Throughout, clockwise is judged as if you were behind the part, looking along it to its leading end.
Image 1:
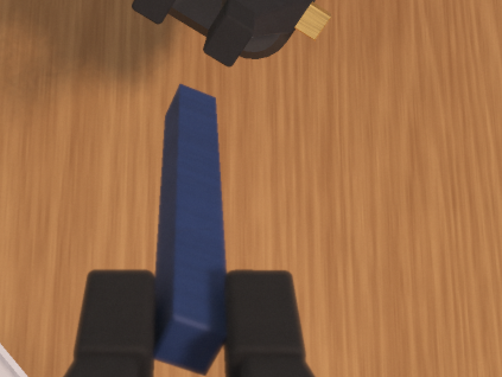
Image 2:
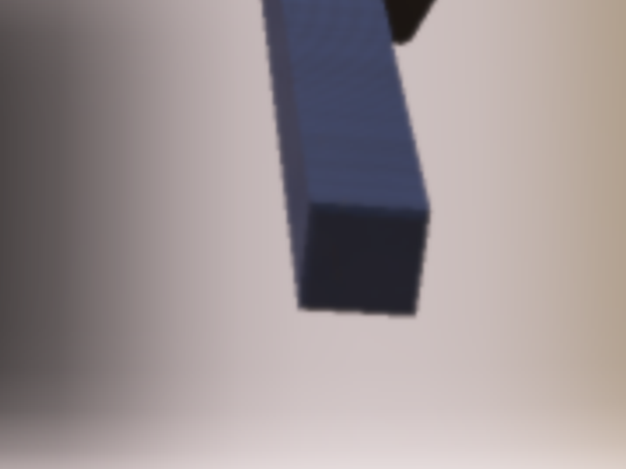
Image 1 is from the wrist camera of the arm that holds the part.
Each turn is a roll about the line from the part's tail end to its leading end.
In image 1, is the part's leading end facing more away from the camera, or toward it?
Away
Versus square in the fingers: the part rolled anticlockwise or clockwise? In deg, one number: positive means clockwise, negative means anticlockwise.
23
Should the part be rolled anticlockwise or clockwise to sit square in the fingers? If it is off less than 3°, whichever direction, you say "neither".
Anticlockwise
